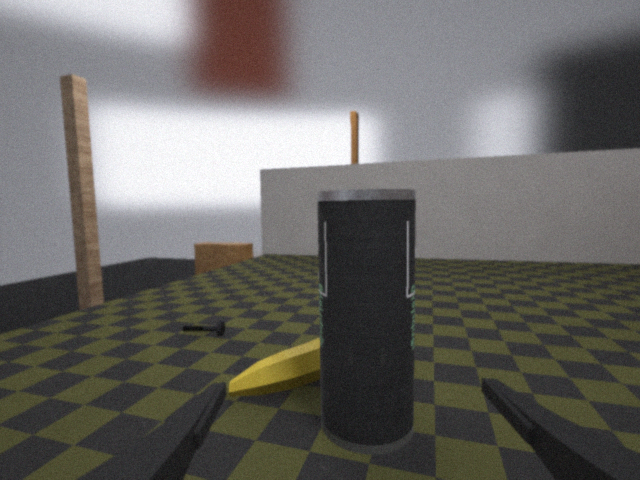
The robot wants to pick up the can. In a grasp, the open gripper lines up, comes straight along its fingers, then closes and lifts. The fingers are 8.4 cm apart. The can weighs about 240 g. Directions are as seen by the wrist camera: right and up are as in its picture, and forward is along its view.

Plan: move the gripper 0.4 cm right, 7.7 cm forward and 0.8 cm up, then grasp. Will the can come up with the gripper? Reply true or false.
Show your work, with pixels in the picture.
Open fingertips: (271, 315) and (424, 312)
Their height above the table: 6.7 cm
Way in: clear.
The fingers overlap it by 2.1 cm from their tips.
Width at the pads: 5.0 cm
Once gripped, the pads press on it about 20° from head-on.
Weight: about 240 g
Center of mass: (366, 310)
The pads can hold that.
Answer: true

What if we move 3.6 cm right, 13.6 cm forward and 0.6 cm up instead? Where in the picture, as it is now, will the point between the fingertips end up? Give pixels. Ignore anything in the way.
(385, 298)

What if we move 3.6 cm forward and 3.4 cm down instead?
(345, 430)

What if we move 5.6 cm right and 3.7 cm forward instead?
(474, 350)

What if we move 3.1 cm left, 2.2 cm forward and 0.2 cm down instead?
(269, 368)

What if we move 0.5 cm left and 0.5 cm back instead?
(340, 392)

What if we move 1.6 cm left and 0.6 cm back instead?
(305, 394)

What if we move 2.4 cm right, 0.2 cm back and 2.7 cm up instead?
(428, 305)
